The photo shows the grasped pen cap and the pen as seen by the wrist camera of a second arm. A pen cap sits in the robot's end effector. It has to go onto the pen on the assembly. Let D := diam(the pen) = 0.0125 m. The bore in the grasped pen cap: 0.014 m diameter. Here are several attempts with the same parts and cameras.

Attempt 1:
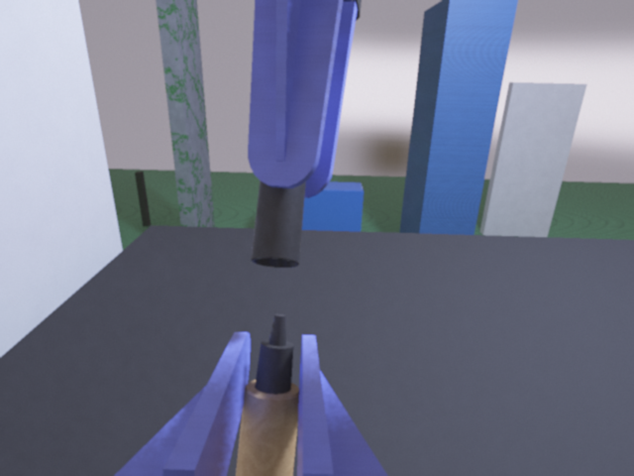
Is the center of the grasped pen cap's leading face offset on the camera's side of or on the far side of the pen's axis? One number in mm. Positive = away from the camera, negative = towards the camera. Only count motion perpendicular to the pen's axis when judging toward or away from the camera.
-3.0

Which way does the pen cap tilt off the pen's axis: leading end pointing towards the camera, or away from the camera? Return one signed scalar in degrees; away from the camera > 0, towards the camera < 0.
-15
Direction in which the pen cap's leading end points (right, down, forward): [-0.07, 0.96, -0.27]

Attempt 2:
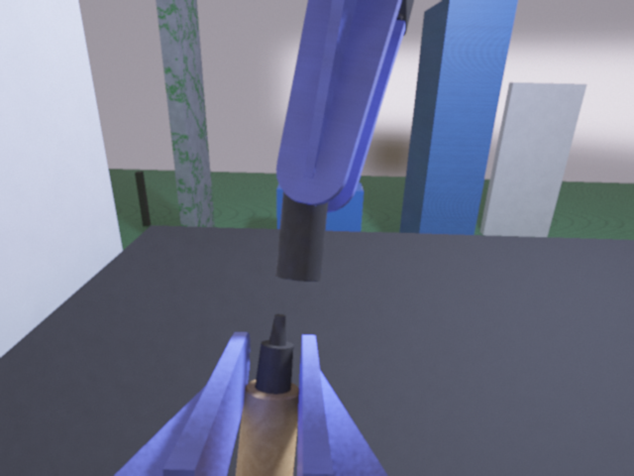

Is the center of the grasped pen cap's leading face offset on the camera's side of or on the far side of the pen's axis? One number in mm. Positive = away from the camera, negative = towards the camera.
4.7

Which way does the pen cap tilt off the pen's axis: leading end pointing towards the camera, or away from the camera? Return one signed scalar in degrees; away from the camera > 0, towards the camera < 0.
2
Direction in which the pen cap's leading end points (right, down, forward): [-0.09, 1.00, 0.01]

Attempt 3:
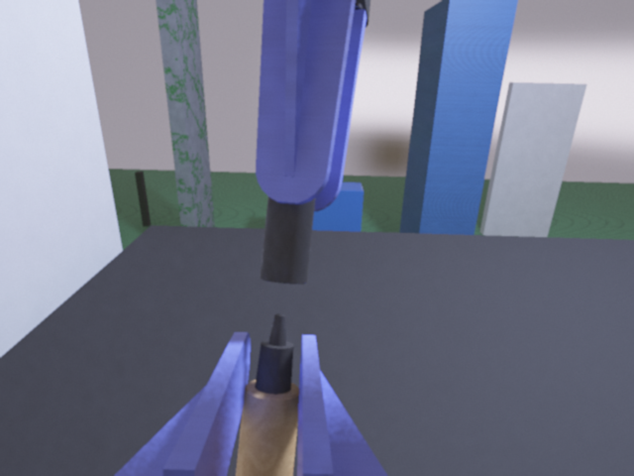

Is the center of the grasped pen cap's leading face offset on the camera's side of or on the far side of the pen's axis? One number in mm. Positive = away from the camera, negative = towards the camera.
0.0

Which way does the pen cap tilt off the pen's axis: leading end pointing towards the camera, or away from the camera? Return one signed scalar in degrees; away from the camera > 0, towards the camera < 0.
0
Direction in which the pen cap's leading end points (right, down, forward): [-0.10, 1.00, -0.02]

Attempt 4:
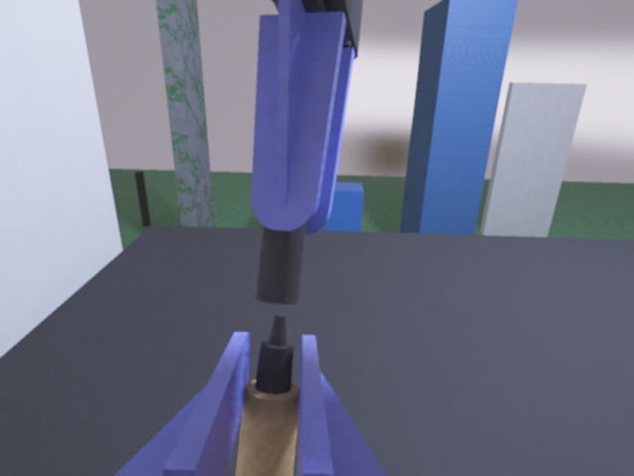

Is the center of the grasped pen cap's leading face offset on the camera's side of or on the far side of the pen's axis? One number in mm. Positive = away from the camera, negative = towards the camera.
11.5

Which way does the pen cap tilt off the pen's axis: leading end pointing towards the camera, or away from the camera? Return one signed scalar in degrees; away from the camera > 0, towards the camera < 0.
0
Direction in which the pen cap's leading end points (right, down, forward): [-0.10, 0.99, -0.03]

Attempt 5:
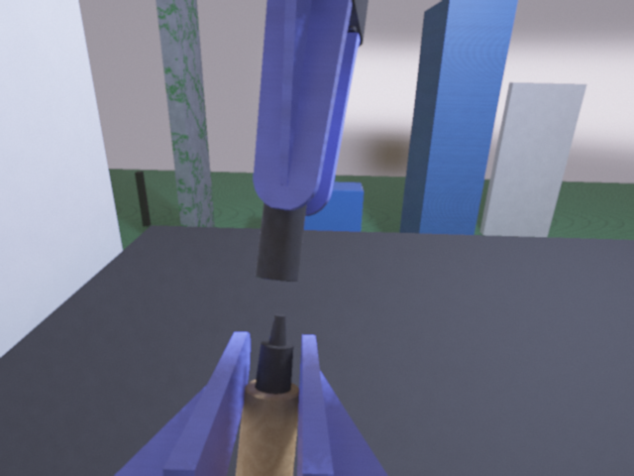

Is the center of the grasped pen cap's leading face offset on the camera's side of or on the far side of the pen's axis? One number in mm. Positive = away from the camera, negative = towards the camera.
13.3

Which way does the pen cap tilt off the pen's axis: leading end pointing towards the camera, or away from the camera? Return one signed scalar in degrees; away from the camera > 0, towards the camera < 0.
-2
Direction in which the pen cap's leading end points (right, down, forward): [-0.11, 0.99, -0.06]

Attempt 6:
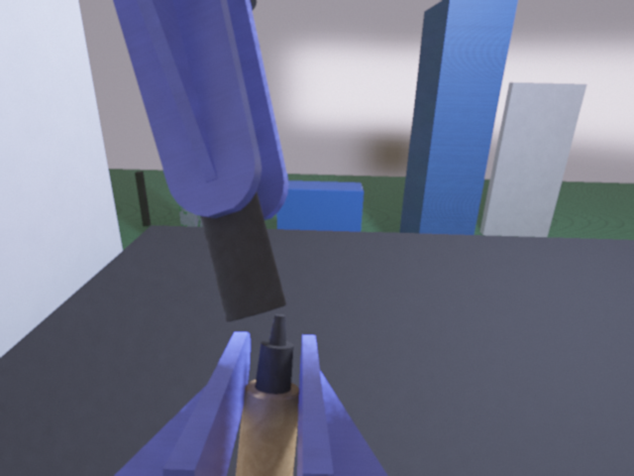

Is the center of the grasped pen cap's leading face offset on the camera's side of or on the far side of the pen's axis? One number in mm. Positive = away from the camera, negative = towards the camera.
-31.3

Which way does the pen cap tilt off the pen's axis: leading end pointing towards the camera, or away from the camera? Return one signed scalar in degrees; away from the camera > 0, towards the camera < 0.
-7
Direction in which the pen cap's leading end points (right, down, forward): [0.26, 0.96, -0.10]

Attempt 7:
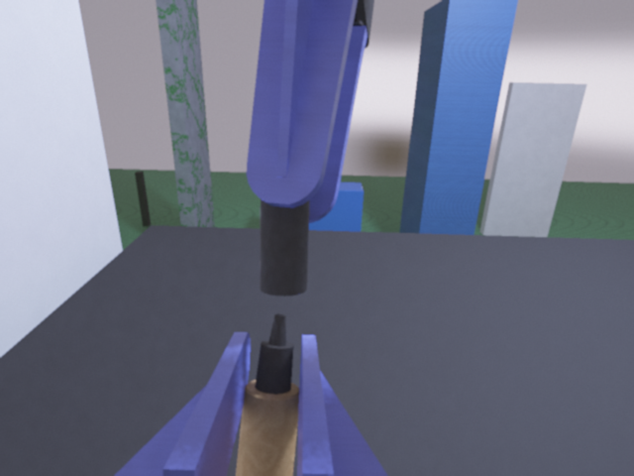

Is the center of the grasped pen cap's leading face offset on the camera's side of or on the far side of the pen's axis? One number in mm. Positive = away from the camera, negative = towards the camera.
-0.1

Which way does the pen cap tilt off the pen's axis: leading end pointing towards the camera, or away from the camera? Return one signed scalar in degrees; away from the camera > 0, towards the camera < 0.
10
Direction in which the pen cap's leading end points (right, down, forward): [-0.03, 0.99, 0.16]

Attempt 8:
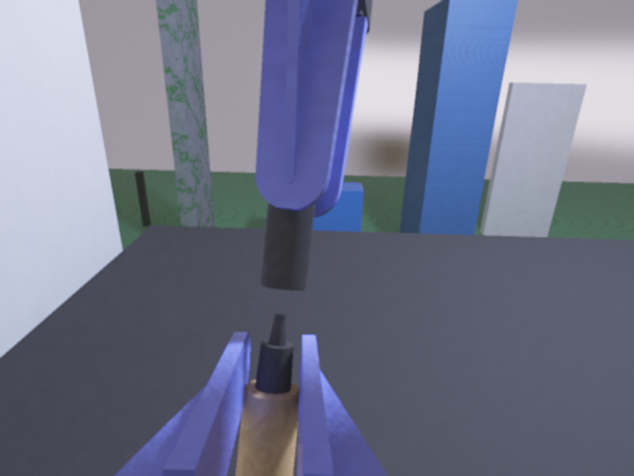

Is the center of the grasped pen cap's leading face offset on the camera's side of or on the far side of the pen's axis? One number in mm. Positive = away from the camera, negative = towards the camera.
0.0

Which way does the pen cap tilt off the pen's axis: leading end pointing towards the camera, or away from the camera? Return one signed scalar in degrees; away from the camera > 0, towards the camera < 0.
0
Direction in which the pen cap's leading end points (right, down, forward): [-0.10, 1.00, -0.02]
